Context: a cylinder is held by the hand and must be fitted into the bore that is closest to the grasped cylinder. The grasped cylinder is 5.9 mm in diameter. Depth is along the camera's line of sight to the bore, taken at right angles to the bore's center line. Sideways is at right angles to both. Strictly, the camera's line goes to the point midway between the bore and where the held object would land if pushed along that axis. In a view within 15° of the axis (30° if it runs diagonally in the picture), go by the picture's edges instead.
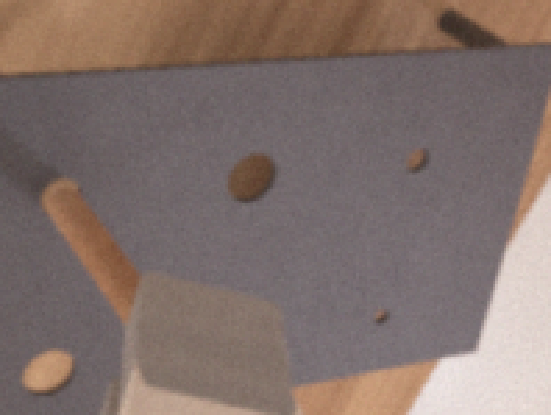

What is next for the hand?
It's lined up and straight, so slide it straight in.
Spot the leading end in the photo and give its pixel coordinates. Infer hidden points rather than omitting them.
[64, 204]
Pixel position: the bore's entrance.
[61, 198]
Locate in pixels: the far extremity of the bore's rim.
[71, 212]
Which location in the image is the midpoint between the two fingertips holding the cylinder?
[186, 371]
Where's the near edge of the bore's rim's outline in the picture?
[51, 184]
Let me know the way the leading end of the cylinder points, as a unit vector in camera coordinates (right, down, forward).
[-0.43, -0.51, 0.75]
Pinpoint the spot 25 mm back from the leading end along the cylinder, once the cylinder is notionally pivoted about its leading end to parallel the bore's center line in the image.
[122, 284]
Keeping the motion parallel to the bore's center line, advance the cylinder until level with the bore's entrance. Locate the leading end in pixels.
[61, 199]
